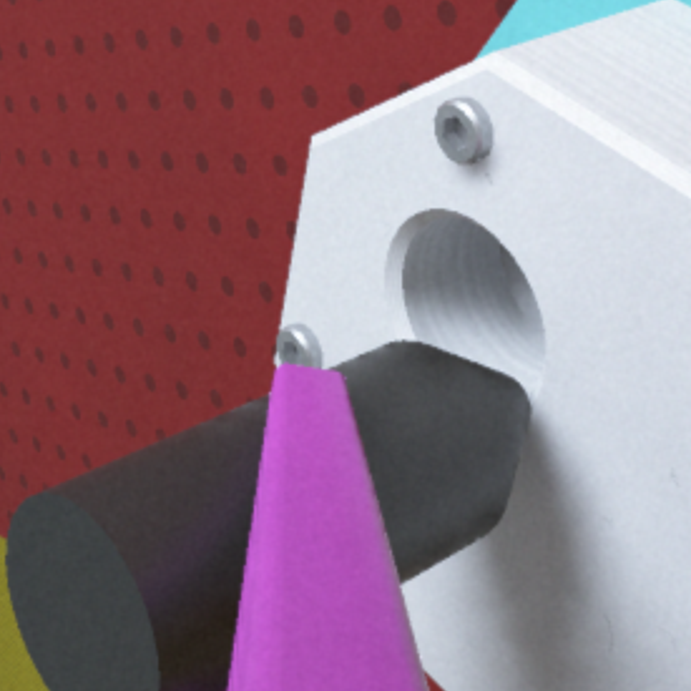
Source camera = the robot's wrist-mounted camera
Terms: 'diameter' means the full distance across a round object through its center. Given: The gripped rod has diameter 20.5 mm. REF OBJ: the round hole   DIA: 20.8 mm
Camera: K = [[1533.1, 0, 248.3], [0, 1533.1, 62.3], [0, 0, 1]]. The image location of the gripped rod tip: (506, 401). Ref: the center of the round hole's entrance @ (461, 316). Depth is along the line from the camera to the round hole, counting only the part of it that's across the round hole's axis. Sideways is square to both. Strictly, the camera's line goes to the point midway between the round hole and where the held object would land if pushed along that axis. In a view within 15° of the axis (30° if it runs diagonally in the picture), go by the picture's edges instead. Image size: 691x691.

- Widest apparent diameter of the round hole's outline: 201 px
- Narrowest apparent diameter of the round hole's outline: 126 px
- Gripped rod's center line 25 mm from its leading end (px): (337, 487)
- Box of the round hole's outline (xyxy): [393, 221, 536, 410]
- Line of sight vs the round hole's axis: 50°

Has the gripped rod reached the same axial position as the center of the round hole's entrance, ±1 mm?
Yes
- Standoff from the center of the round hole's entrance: 0 mm
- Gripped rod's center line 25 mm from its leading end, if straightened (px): (323, 494)
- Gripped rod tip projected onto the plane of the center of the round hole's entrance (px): (509, 400)

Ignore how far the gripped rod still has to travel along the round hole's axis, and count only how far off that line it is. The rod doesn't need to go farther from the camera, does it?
Yes, it does.

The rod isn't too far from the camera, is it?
No, it isn't.

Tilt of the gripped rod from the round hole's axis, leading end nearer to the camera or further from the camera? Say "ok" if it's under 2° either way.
Further

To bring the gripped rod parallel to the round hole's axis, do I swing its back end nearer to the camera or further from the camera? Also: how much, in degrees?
6° further

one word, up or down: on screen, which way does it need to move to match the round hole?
up

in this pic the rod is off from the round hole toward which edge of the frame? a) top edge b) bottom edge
b
